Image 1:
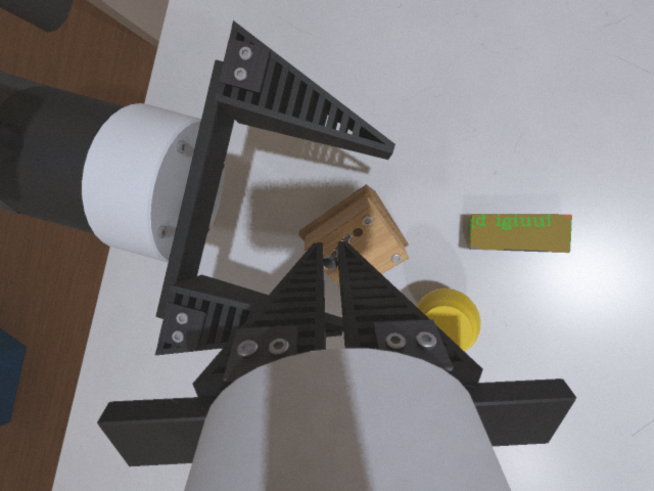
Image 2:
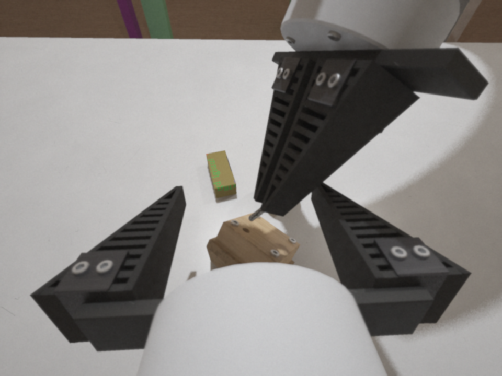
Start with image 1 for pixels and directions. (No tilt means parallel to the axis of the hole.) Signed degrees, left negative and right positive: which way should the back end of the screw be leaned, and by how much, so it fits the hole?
+29°
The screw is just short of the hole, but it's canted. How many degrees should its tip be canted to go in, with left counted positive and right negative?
+29°
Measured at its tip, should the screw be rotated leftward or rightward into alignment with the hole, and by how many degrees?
Leftward, 29°
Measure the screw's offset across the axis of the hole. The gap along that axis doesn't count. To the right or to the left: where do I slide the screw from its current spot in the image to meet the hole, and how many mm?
To the right, 4.7 mm
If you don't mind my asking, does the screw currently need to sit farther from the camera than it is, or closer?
farther
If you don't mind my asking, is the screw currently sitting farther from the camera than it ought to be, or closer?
closer
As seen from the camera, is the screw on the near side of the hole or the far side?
near
